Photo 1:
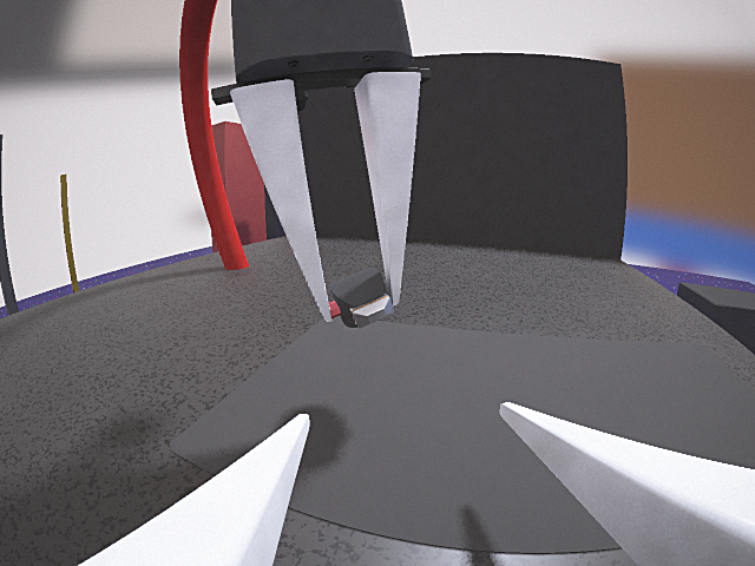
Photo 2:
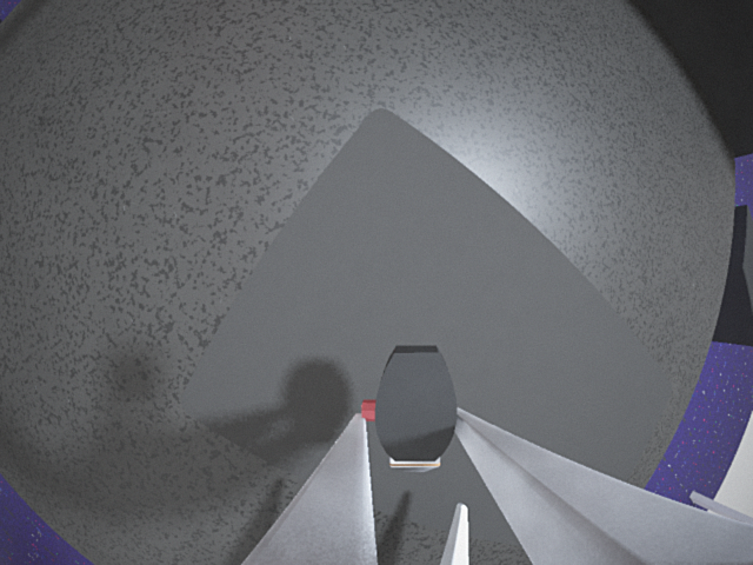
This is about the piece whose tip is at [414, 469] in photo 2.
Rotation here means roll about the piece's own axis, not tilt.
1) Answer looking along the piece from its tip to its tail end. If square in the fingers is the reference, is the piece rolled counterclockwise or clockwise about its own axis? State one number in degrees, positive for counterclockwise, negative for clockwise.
10
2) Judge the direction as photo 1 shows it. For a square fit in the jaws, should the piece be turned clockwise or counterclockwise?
Clockwise
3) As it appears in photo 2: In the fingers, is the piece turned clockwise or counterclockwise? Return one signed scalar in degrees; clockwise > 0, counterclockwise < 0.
10
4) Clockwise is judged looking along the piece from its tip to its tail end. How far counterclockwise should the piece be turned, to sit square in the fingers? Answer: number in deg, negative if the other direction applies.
-10
